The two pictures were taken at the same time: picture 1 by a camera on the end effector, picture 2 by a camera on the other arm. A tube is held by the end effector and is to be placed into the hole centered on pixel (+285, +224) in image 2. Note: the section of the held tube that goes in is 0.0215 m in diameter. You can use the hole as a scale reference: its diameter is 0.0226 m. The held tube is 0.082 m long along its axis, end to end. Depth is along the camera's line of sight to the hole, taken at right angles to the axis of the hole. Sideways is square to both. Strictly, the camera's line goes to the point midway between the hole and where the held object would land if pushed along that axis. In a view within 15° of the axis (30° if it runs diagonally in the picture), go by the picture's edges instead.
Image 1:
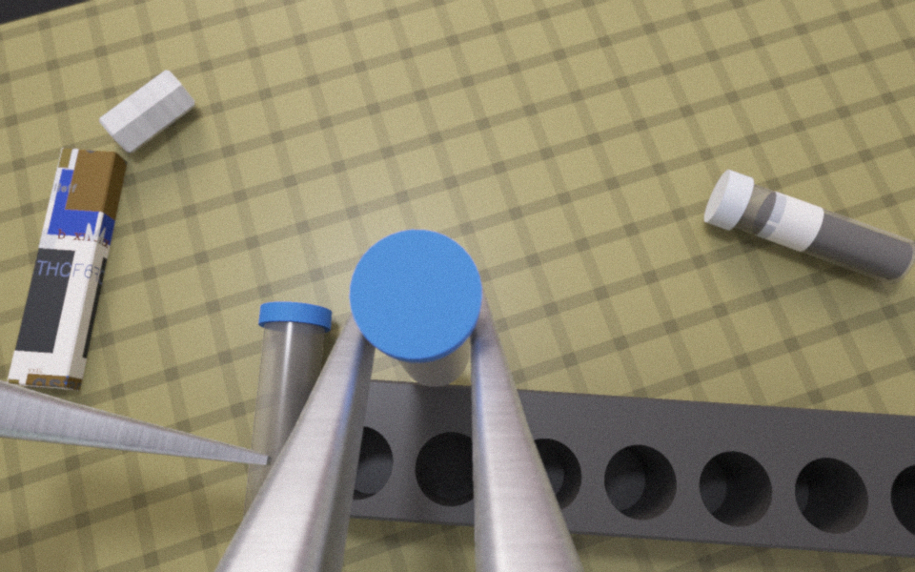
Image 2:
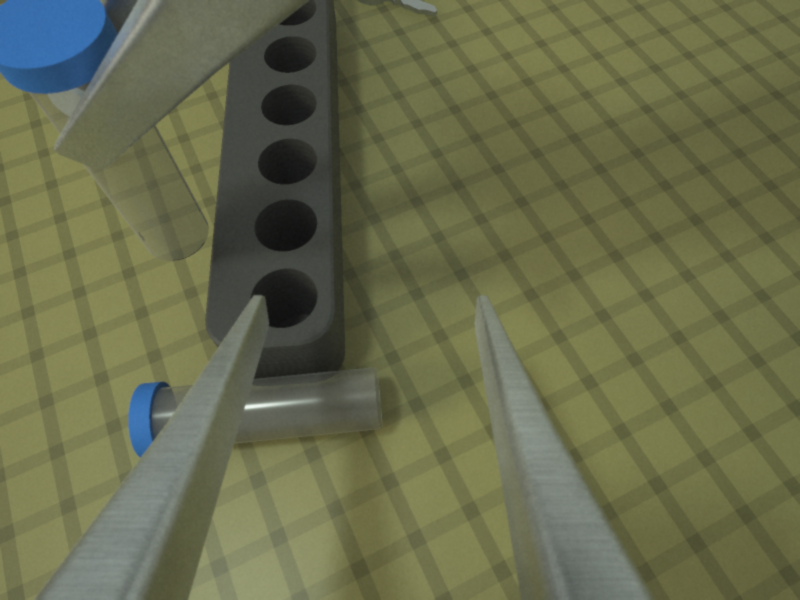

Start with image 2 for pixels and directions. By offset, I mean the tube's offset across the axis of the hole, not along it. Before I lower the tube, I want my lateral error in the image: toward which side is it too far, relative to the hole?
The left.
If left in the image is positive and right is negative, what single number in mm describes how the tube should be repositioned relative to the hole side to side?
-34.8 mm
